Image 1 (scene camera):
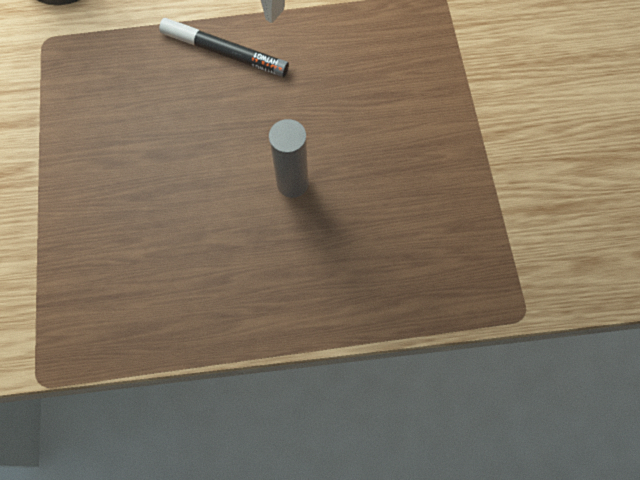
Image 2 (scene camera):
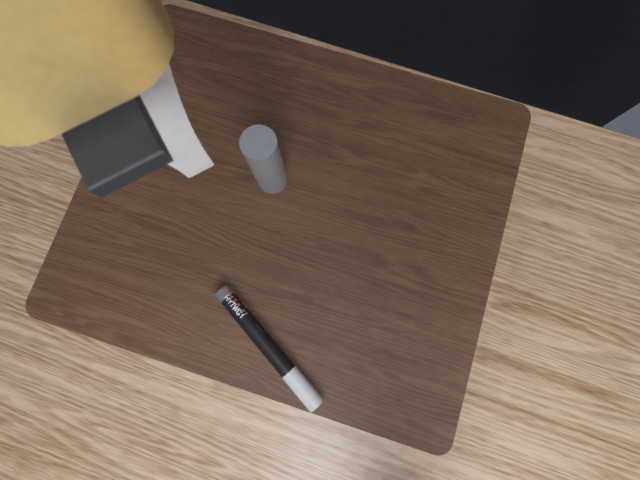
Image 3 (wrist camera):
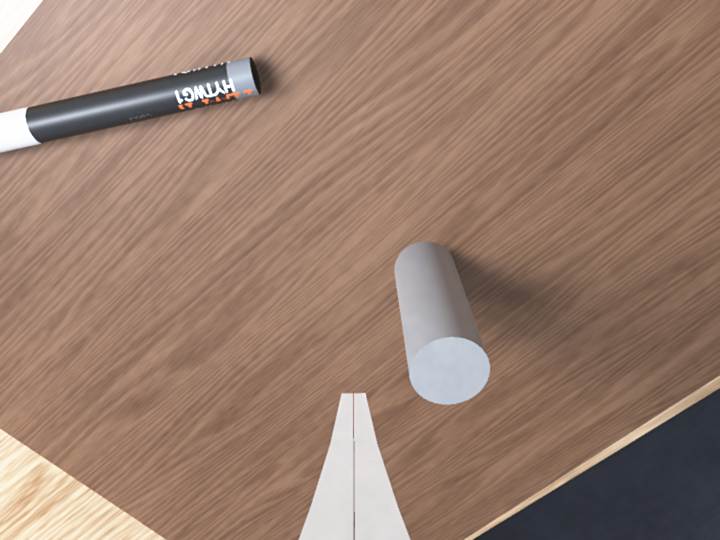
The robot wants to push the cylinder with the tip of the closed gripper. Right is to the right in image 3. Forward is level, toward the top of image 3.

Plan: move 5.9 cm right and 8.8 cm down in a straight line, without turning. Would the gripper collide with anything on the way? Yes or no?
No
